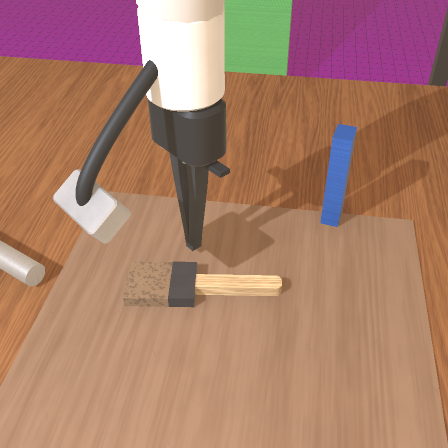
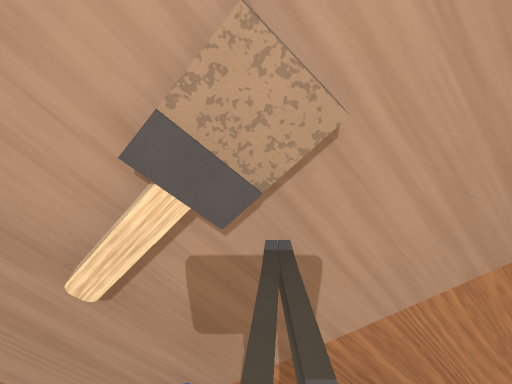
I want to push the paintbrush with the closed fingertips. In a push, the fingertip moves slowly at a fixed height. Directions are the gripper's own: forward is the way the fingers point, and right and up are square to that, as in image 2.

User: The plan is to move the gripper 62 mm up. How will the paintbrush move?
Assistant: It slides, and turns counterclockwise by about 15° (seen from above).

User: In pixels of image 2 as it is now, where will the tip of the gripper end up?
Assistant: [283, 127]

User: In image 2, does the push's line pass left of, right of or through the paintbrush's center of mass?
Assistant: Right of it
